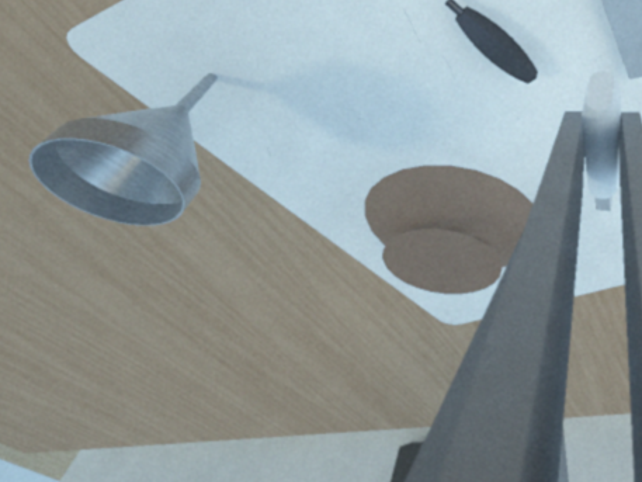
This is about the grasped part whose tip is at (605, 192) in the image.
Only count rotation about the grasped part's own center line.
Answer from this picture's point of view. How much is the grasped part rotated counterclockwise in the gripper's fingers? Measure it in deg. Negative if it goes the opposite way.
-6
